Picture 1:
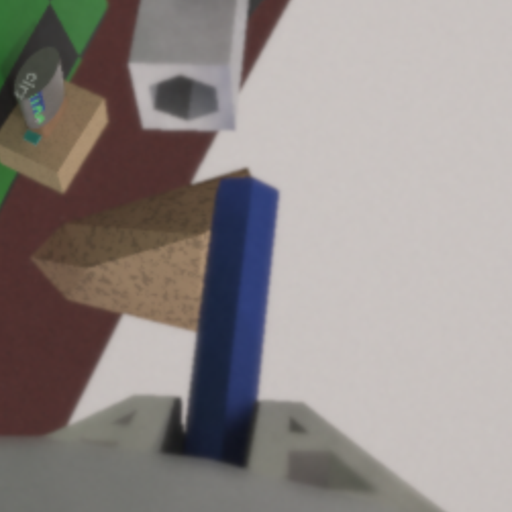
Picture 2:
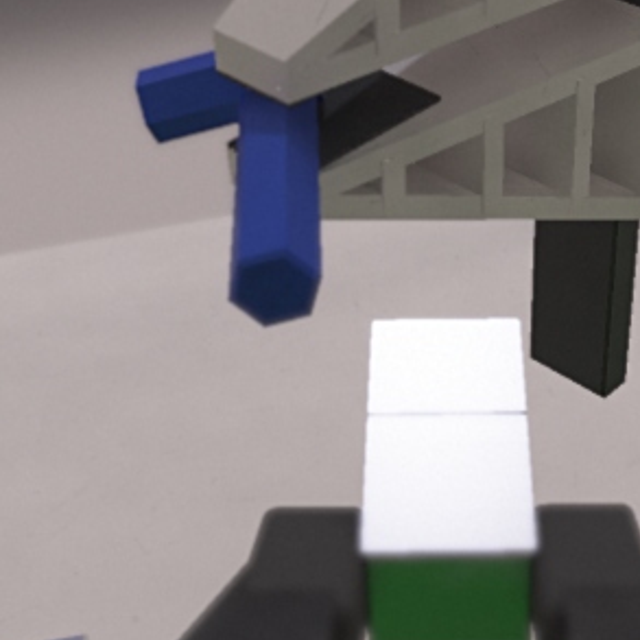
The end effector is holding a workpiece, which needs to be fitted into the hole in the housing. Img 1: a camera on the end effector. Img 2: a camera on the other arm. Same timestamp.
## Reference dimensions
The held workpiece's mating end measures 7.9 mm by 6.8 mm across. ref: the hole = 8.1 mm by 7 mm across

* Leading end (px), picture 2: [275, 291]
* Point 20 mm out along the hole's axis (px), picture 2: [444, 226]
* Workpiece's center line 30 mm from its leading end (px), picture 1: [216, 450]
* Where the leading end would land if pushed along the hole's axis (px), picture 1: [249, 170]
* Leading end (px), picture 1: [247, 189]
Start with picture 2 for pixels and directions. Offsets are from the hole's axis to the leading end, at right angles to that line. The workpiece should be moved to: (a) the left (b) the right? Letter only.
b
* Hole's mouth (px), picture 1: [184, 98]
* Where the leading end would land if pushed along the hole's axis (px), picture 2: [272, 311]
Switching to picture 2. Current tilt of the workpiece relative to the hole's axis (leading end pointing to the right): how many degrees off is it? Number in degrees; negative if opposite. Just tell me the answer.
5
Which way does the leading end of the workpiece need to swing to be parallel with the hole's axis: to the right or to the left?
Left
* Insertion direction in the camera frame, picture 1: [0.00, -0.83, 0.55]
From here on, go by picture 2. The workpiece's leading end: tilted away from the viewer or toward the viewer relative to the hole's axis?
Toward
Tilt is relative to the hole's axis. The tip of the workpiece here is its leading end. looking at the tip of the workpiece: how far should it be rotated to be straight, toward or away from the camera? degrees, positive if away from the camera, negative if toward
+4°
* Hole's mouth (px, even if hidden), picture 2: [446, 370]
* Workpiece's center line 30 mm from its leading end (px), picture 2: [277, 116]
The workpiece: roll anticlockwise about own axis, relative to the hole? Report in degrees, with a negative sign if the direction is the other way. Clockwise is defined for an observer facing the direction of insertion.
-13
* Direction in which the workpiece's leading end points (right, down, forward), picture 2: [0.09, 0.56, -0.82]
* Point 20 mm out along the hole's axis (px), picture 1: [162, 271]
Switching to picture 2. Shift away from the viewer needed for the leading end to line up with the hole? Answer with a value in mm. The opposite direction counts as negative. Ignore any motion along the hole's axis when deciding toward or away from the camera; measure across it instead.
4.9
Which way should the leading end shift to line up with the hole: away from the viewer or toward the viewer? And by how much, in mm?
Away, 4.9 mm
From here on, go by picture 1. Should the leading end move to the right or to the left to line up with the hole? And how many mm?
Left, 7.9 mm
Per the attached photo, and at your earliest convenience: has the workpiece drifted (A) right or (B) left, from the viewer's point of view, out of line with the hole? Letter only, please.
A
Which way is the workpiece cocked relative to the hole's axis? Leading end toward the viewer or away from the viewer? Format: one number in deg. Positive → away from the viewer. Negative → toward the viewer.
-5
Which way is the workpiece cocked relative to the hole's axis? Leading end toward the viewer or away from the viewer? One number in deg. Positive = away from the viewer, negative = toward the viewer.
-5
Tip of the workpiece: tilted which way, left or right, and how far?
3° to the right
